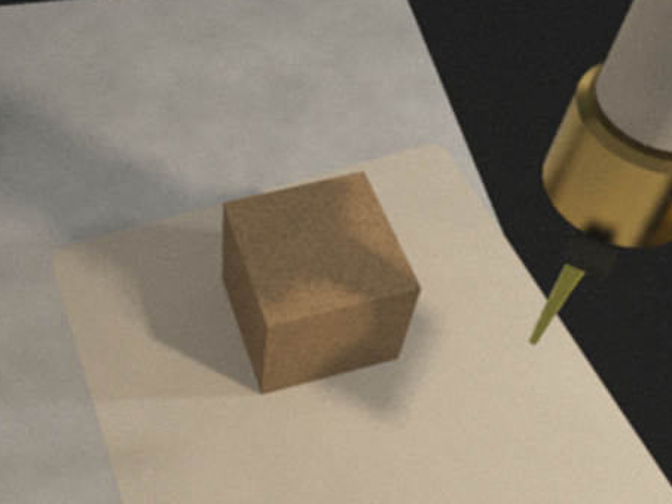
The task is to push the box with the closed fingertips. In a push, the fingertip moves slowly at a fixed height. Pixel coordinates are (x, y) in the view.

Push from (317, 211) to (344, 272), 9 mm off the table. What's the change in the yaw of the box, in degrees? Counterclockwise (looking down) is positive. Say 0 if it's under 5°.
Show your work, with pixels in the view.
In the view, it goes mostly down.
The center of mass is at (312, 282). Projected to the push's height, it's at (308, 310).
The push's line passes right of the center of mass.
Pushing down, right of the center of mass, turns it clockwise.
Answer: -19
